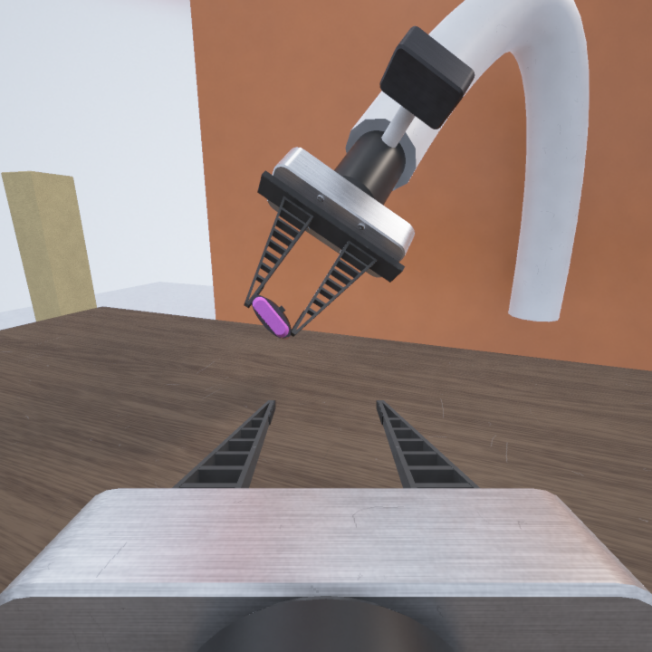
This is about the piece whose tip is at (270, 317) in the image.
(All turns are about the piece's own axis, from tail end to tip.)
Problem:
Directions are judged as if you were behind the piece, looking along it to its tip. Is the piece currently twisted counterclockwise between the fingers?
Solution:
yes

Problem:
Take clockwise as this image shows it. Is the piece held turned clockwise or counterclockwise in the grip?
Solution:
clockwise

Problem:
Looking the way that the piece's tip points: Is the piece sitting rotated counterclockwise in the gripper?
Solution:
yes

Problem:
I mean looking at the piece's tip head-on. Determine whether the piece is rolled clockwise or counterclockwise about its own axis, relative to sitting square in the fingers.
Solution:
clockwise
